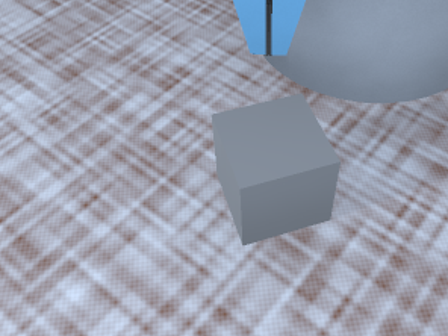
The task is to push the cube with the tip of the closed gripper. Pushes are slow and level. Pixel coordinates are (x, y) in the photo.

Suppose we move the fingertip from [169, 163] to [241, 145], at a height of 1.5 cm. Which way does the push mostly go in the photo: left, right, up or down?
right

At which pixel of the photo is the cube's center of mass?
[272, 168]

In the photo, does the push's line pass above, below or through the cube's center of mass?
Above it

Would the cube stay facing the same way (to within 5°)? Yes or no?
No
